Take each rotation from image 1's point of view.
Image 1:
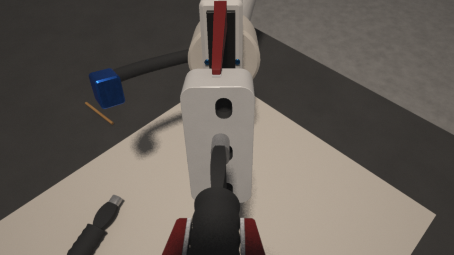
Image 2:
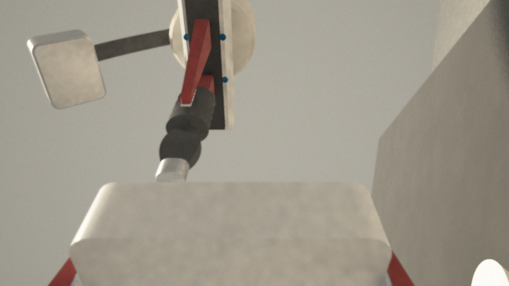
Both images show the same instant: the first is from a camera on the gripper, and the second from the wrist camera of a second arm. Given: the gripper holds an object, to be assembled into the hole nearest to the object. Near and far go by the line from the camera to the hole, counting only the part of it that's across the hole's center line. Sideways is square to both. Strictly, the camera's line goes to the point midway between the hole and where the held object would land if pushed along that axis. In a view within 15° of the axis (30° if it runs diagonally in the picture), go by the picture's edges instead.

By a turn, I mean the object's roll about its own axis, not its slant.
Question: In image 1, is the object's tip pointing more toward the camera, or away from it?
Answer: away
